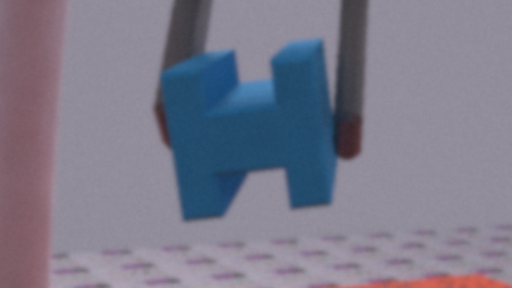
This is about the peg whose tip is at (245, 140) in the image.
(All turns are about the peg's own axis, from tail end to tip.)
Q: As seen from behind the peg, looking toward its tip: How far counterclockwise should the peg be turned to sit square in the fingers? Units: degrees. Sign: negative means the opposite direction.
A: 10
